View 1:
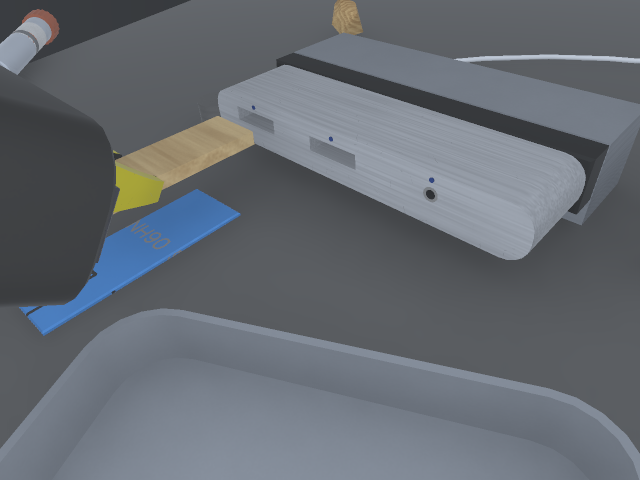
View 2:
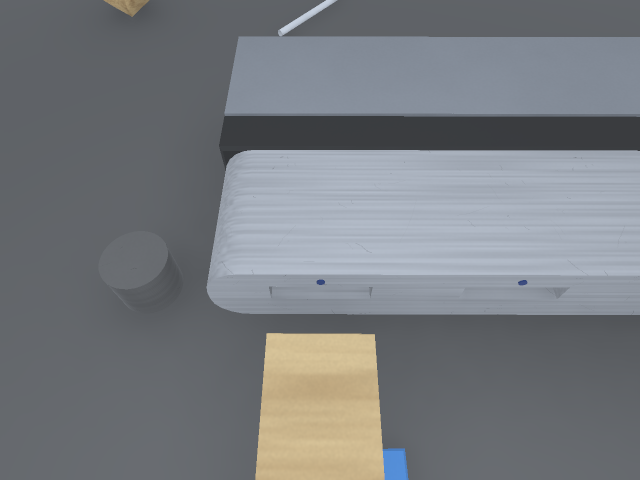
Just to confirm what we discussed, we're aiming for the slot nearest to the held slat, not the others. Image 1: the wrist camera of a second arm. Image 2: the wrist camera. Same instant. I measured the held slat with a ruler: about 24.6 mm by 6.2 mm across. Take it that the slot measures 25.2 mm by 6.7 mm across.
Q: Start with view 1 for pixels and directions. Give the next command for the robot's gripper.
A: It's lined up and straight, so push it straight in.
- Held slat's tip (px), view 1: [236, 129]
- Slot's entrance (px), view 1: [255, 120]
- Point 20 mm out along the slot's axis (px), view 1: [221, 136]
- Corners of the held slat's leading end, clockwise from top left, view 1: [218, 115], [252, 131], [254, 144], [220, 127]
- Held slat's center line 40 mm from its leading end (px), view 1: [158, 165]
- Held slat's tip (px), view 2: [320, 337]
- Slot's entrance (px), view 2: [320, 293]
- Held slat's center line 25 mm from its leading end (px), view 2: [320, 457]
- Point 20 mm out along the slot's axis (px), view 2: [320, 374]
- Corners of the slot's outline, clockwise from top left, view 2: [268, 286], [372, 287], [370, 298], [271, 298]
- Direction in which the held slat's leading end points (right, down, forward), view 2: [0.01, -0.84, 0.55]
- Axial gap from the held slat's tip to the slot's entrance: 1.16 cm
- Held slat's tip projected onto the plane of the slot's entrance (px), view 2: [320, 293]
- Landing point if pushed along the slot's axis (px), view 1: [255, 120]
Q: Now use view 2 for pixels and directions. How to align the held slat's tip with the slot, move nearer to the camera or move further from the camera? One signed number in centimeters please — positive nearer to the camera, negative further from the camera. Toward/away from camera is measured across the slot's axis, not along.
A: 0.01
